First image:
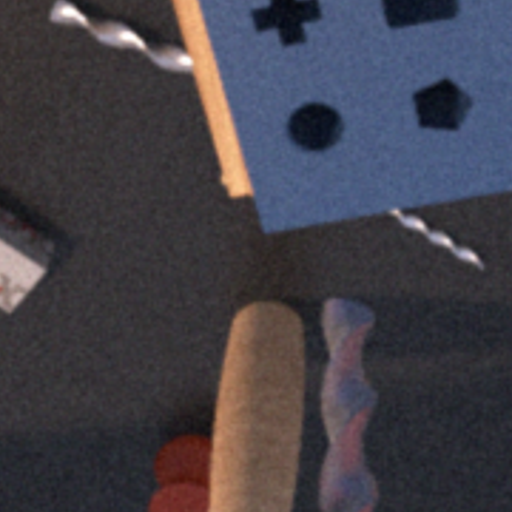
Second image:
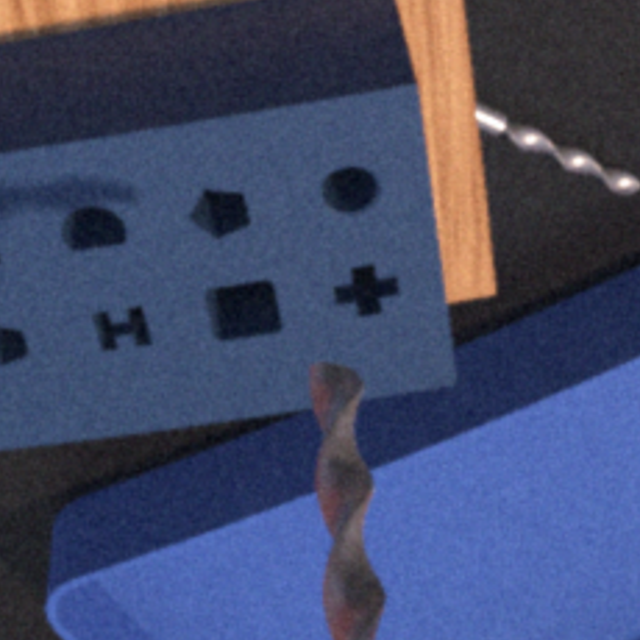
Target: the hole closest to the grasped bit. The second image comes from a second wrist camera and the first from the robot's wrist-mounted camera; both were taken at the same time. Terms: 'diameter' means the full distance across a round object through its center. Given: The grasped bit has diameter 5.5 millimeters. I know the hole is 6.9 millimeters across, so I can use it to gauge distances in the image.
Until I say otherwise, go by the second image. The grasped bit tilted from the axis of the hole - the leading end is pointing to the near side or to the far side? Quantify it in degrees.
0°
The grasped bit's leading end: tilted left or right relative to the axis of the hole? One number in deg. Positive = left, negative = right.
-1
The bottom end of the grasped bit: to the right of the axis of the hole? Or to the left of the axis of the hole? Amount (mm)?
Left, 4.2 mm
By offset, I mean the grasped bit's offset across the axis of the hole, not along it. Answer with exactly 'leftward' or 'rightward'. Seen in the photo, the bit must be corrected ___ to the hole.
rightward
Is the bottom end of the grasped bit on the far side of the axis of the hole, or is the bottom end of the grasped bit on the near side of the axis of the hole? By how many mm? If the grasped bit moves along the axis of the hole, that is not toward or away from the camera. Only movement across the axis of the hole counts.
Near side, 3.4 mm
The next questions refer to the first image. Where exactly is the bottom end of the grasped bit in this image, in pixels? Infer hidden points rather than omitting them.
(349, 310)
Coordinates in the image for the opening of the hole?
(316, 128)
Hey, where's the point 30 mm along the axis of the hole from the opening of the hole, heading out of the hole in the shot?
(306, 259)
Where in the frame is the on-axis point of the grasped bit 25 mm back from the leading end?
(349, 464)
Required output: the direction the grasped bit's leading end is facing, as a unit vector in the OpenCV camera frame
[-0.02, -0.60, 0.80]
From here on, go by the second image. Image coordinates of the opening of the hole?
(349, 191)
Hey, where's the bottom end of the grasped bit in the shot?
(335, 373)
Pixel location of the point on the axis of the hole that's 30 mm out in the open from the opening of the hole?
(374, 354)
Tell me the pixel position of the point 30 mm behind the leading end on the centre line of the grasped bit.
(355, 602)
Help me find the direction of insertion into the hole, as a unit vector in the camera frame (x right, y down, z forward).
[0.01, -0.45, 0.90]
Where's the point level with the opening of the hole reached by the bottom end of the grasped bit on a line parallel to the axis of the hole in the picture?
(312, 173)
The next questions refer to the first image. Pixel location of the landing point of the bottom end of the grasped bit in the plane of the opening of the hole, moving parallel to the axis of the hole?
(354, 147)
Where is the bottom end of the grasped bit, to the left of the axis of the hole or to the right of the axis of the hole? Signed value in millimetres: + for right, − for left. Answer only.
4.9
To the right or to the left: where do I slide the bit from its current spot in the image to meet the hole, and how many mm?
To the left, 4.9 mm
